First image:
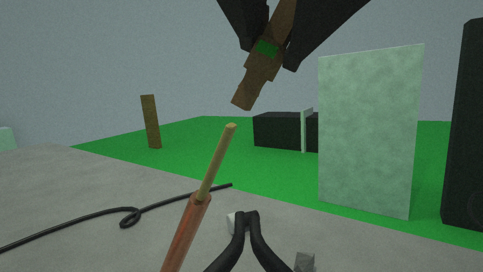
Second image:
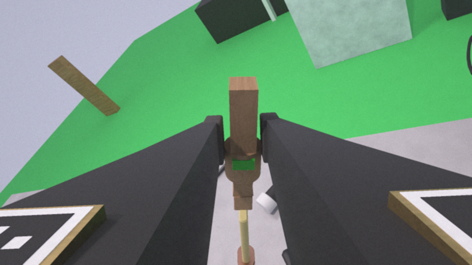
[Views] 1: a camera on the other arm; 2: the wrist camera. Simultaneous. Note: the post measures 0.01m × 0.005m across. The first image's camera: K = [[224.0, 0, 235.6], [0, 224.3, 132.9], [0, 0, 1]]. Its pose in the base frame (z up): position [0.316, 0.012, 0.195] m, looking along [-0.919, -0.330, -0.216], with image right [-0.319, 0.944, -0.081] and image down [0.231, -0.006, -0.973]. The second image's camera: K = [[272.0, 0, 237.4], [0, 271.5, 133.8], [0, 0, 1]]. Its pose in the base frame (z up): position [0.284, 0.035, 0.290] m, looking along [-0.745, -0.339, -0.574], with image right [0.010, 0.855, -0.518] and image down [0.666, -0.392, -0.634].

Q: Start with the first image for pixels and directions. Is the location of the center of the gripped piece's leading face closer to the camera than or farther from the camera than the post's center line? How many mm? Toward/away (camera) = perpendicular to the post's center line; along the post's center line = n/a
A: 1.3 mm farther

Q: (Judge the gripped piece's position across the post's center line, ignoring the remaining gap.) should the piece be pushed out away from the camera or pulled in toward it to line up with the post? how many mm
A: pulled in toward the camera, 1.3 mm

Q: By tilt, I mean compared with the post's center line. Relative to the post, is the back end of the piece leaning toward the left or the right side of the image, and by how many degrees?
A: Toward the right side, 5 degrees

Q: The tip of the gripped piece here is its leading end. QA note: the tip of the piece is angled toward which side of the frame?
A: Left

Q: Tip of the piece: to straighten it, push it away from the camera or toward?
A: Away

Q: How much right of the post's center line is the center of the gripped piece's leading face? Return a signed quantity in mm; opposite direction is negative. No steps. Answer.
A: +0.4
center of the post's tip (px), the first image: [232, 124]
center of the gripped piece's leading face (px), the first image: [240, 107]
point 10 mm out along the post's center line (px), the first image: [238, 108]
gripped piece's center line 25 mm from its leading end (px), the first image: [262, 64]
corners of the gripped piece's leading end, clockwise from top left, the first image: [229, 102], [236, 103], [250, 111], [245, 111]
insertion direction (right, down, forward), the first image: [-0.38, 0.86, 0.35]
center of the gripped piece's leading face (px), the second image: [242, 200]
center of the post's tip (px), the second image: [243, 213]
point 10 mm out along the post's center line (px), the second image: [242, 203]
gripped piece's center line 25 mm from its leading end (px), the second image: [242, 163]
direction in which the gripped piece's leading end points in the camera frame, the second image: [0.01, 0.85, 0.53]
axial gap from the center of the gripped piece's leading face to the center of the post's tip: 10.9 mm
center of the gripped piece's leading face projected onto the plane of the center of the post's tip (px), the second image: [243, 211]
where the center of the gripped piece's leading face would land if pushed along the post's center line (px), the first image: [233, 124]
